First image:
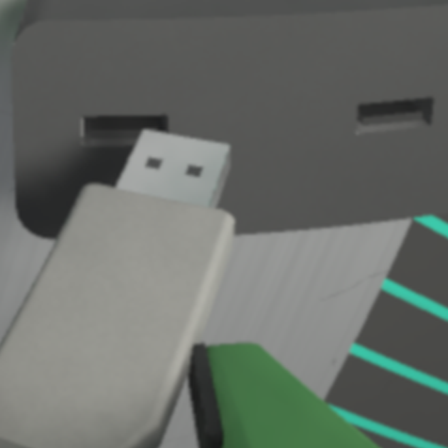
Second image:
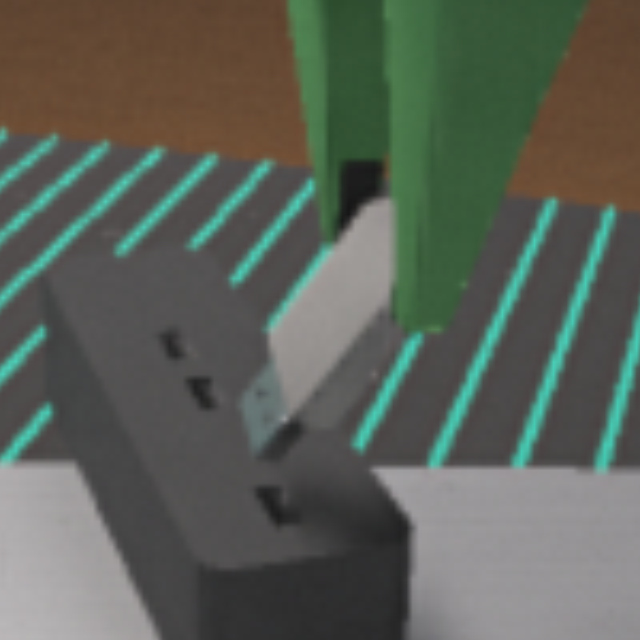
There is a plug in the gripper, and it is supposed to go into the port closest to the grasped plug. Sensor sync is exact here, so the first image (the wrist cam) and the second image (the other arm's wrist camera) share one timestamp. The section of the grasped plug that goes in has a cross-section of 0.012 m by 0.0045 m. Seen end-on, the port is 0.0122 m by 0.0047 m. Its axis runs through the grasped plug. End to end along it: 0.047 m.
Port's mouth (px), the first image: (124, 130)
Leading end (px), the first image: (186, 147)
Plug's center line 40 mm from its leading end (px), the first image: (73, 406)
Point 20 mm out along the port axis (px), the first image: (131, 192)
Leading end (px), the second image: (258, 432)
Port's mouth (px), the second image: (278, 505)
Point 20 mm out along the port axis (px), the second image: (281, 389)
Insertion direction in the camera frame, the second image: [-0.05, 0.86, 0.50]
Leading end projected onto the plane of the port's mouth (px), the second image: (257, 482)
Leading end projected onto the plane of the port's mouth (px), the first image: (179, 123)

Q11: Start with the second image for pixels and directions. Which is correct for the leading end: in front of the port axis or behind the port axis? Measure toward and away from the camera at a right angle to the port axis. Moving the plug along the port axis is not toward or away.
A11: Behind

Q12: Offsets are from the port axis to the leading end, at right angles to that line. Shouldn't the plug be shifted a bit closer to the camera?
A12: Yes

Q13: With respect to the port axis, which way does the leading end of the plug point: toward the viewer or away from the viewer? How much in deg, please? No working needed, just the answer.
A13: Away, 14.4°

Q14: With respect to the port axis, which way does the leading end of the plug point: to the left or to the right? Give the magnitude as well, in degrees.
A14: Left, 29.2°

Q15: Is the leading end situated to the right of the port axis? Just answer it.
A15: No

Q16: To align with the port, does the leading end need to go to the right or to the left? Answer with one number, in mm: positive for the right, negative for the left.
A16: +3.4

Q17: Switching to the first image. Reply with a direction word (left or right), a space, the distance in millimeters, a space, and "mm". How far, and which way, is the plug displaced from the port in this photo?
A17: right 7.8 mm

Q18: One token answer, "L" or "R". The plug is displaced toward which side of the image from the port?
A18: R
